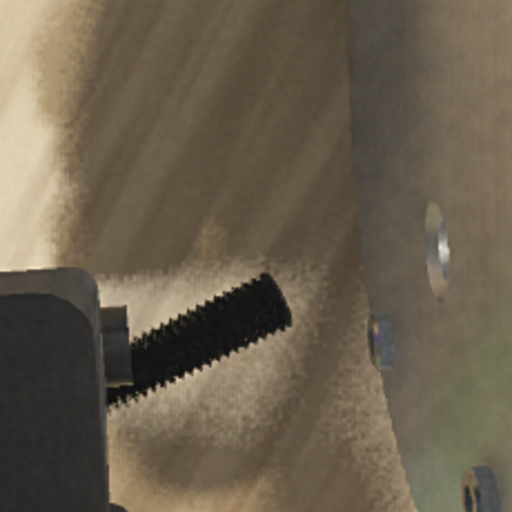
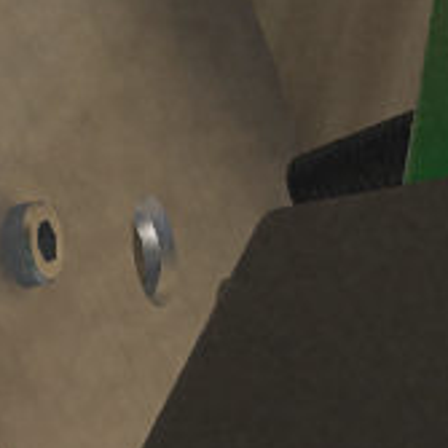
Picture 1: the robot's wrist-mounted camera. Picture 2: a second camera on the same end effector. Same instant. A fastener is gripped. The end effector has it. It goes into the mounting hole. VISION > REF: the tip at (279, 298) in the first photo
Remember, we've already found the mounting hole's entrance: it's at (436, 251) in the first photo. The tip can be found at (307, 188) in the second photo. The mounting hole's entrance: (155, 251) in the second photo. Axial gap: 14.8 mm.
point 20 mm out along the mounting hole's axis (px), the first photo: (222, 267)
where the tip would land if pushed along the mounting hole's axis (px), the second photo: (141, 219)
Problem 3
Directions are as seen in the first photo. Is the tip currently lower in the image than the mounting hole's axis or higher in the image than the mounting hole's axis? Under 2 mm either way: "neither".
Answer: lower
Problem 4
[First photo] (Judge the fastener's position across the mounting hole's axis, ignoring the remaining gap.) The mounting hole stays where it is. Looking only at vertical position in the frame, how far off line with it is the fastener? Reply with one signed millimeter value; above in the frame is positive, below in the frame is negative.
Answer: -3.3 mm
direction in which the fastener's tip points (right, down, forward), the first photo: [0.90, -0.43, 0.06]
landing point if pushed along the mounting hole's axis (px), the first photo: (436, 287)
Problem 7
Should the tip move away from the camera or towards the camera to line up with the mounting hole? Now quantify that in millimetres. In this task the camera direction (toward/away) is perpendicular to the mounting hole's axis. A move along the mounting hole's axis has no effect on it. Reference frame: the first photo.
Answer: towards, 1.1 mm
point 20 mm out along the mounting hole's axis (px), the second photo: (378, 209)
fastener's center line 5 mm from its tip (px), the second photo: (353, 170)
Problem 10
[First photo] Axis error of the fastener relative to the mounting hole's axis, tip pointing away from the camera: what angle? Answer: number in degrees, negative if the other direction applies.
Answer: +5
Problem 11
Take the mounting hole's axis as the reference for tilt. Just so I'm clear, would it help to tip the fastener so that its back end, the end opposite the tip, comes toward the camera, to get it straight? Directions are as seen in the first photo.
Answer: No
